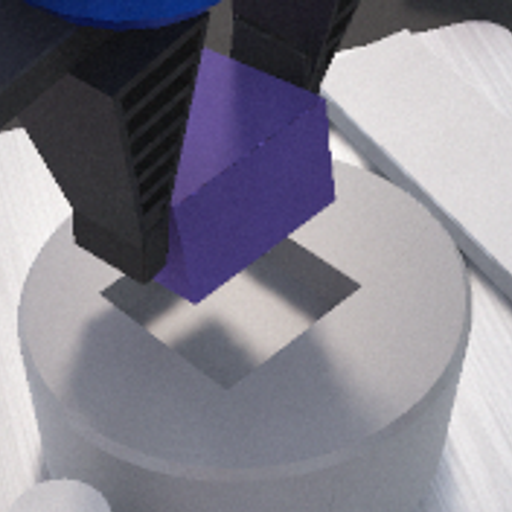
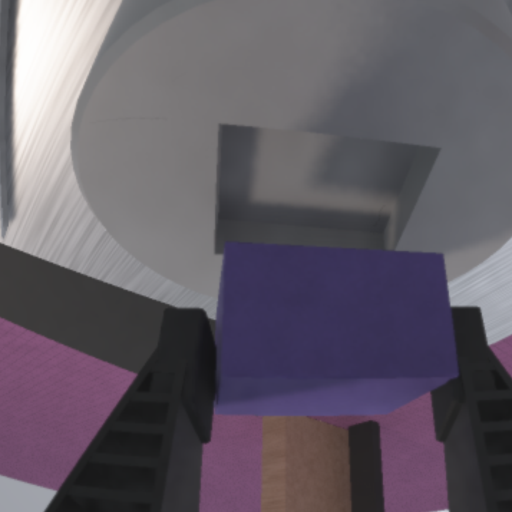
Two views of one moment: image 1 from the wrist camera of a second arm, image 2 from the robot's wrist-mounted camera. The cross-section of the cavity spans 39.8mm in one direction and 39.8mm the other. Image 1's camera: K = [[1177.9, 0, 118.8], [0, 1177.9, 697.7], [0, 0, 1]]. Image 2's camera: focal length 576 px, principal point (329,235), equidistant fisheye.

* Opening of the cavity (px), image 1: (228,289)
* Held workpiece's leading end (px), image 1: (205,219)
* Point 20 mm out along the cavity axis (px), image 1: (228,212)
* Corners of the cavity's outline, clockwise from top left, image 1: (98,293), (230,198), (362,286), (226,390)
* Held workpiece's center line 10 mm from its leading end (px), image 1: (196,175)
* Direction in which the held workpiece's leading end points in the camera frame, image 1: [0.23, 0.53, 0.81]
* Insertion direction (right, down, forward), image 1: [0.09, 0.46, 0.88]
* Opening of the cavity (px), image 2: (315,206)
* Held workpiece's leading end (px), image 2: (316,288)
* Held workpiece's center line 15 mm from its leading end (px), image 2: (319,364)
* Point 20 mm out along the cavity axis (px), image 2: (316,293)
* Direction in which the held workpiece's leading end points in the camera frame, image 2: [-0.05, -0.89, 0.45]
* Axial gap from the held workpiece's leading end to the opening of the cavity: 15.5 mm
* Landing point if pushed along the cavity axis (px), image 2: (315,223)
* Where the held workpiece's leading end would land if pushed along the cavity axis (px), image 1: (207,278)
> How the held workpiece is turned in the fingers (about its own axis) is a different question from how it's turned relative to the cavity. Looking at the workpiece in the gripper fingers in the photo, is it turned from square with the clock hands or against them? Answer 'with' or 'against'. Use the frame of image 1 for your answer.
with
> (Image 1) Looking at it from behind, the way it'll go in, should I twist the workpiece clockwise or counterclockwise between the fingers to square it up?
counterclockwise
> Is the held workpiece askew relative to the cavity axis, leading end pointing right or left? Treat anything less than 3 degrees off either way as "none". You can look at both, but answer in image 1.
Right
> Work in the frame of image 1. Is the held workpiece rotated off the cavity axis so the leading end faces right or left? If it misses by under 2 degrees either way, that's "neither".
Right
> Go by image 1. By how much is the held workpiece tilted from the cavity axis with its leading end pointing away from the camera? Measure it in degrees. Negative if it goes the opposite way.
-5
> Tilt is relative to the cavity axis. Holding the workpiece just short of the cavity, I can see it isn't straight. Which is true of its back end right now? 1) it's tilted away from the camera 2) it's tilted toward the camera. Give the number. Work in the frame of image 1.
1
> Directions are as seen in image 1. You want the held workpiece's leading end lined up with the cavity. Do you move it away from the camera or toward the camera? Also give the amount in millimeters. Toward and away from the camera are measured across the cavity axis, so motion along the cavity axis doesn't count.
Toward, 3.5 mm
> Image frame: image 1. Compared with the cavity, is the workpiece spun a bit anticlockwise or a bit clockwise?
clockwise
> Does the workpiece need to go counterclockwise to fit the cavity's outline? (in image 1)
Yes
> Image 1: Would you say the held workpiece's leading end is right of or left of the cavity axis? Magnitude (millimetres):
Left, 4.6 mm
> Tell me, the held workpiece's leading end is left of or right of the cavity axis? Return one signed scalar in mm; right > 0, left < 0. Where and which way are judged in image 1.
-4.6
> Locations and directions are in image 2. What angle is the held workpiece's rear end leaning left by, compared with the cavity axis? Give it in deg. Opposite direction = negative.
-1
